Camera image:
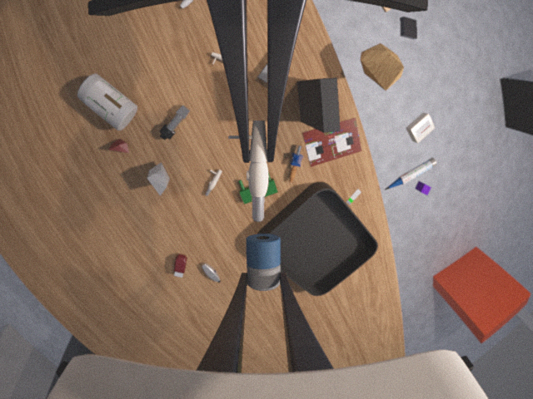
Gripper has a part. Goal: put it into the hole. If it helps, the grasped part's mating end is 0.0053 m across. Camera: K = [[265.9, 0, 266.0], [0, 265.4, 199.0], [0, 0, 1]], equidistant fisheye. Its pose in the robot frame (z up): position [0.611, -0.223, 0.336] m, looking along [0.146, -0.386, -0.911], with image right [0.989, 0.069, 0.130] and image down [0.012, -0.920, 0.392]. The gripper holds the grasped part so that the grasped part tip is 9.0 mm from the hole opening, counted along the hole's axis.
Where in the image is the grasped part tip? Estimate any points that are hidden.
(257, 219)
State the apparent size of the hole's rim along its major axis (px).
13 px
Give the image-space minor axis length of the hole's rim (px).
3 px
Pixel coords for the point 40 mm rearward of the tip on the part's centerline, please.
(258, 128)
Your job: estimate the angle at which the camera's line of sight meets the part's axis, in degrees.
68°
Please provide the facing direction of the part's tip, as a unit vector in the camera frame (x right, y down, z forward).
[-0.02, 0.95, 0.30]
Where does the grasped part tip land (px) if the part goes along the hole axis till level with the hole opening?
(258, 239)
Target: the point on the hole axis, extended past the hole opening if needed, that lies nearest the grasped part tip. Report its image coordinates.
(262, 218)
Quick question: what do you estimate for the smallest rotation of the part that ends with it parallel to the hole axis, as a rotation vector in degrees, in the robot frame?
[-11, 0, 0]
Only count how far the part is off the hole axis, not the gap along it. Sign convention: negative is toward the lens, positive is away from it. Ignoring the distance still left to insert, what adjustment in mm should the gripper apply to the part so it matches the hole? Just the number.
3.2
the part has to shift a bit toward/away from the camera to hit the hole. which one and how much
away, 3.2 mm
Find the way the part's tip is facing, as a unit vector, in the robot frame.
[0.04, -0.99, 0.10]
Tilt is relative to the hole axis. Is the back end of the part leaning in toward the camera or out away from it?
toward
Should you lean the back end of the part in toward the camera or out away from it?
away
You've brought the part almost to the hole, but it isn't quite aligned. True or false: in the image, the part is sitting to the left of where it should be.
True
